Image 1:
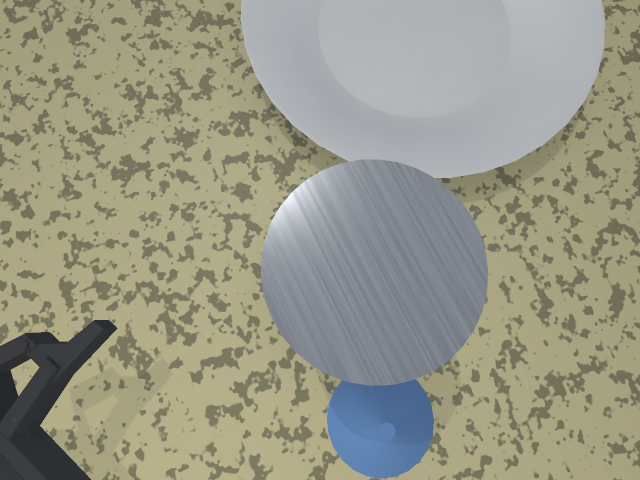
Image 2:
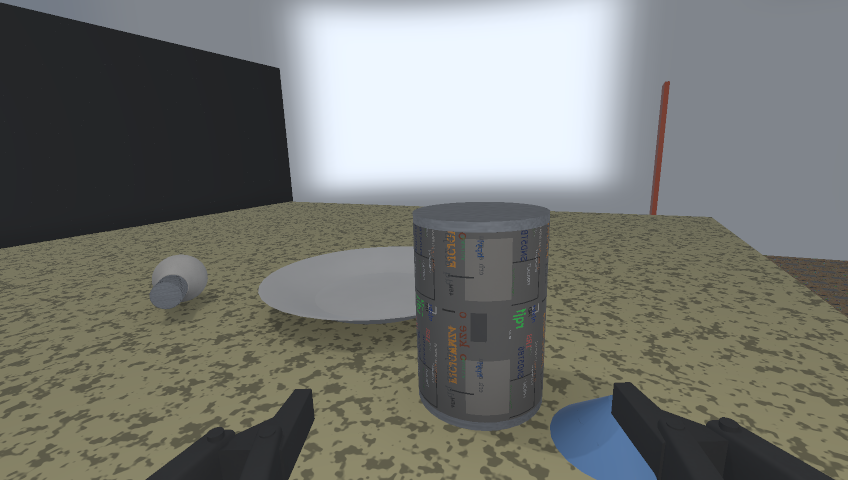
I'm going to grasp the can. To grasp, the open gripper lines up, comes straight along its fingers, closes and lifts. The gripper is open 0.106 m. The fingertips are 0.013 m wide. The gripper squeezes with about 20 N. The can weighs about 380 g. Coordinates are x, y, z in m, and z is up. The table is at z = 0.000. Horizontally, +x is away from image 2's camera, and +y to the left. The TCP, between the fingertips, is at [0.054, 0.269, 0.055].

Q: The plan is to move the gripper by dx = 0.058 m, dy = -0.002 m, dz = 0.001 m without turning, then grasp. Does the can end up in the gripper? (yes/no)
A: no

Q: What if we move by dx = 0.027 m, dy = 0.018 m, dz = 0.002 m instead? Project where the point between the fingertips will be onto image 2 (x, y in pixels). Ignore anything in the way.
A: [412, 358]

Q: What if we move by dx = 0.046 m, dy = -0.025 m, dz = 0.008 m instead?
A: [506, 323]

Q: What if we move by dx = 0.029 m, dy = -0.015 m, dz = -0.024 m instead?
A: [489, 407]

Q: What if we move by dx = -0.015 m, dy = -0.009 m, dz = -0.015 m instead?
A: [493, 472]

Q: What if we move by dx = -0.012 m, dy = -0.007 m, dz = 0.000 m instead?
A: [488, 424]

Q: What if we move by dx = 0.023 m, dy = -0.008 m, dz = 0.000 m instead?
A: [476, 366]

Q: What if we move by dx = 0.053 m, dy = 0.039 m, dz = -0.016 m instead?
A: [373, 365]

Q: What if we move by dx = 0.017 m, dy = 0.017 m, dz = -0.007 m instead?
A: [415, 391]
